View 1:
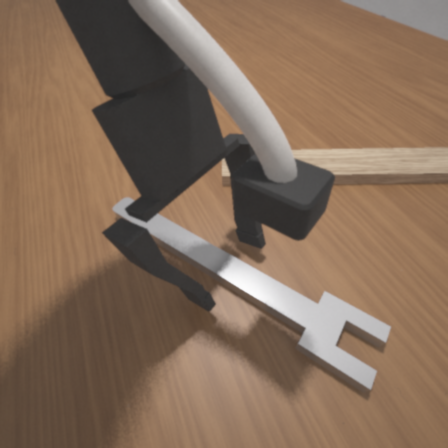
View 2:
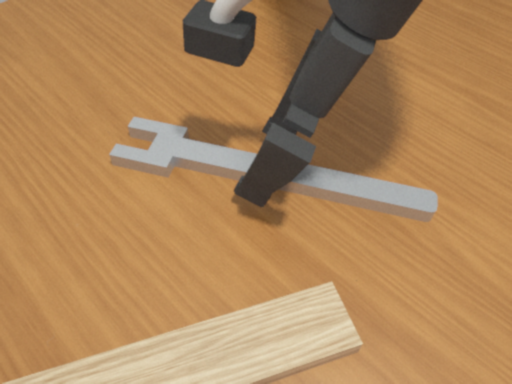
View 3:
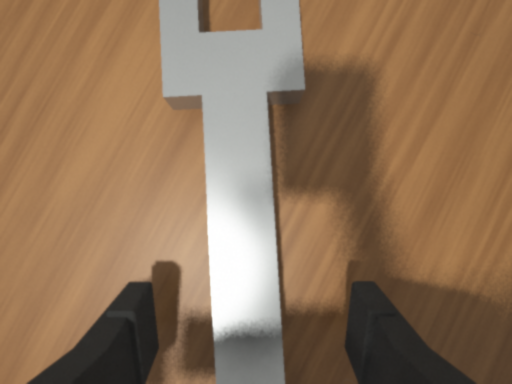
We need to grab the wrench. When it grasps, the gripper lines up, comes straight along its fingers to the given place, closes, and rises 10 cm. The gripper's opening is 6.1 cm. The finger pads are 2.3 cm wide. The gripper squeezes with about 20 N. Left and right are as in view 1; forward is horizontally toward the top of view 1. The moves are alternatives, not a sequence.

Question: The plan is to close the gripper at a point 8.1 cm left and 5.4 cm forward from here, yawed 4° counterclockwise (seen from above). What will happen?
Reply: It swings in the fingers, since they grip too far from its center of mass.

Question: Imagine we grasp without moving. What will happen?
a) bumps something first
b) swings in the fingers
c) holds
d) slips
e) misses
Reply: c

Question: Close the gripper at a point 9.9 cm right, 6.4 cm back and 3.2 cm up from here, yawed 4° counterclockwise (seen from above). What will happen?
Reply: The fingers miss it, and close on air.

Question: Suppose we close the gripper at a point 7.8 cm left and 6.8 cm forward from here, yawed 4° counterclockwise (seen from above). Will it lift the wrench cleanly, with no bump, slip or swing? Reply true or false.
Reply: false

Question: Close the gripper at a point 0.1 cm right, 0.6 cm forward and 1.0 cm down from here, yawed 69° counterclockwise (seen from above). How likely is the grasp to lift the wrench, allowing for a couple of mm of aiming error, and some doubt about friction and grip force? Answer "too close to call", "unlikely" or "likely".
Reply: unlikely

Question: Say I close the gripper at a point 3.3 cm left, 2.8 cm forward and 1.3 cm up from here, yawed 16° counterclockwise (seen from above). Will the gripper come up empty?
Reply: Yes

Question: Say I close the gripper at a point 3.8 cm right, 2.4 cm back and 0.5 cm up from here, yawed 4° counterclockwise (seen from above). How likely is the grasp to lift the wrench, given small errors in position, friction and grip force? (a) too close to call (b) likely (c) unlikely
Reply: a

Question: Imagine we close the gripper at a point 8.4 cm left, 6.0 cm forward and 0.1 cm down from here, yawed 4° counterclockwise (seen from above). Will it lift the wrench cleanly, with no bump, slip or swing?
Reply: No

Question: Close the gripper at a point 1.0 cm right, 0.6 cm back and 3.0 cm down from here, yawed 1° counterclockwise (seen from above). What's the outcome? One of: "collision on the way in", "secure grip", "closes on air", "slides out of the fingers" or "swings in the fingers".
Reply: collision on the way in

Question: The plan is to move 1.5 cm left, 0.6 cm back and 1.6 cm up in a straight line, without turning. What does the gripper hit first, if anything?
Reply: Nothing
